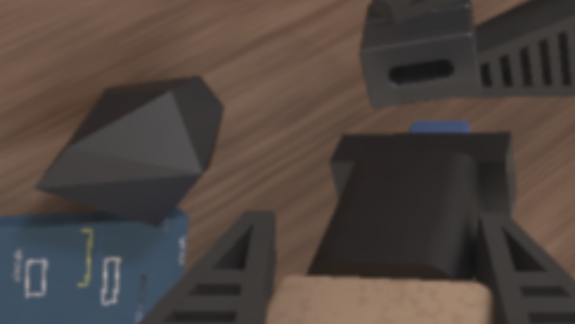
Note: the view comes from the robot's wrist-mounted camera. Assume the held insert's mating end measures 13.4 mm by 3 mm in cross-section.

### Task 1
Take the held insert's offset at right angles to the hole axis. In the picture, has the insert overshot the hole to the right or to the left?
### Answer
It has overshot to the right.
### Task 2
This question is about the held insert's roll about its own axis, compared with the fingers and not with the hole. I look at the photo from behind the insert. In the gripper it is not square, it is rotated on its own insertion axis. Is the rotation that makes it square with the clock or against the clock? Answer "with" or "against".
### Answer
with
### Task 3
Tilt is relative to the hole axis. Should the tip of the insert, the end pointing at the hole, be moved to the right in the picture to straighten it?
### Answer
No
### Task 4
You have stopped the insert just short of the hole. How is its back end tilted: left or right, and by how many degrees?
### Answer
Left, 10°
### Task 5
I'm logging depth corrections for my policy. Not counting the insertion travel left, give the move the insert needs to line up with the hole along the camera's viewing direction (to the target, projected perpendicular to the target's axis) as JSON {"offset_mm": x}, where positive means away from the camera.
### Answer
{"offset_mm": -6.4}
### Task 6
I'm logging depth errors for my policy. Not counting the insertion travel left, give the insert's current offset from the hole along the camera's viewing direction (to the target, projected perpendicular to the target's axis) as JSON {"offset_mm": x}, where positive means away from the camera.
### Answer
{"offset_mm": 6.4}
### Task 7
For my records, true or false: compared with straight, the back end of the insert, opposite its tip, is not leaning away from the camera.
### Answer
False
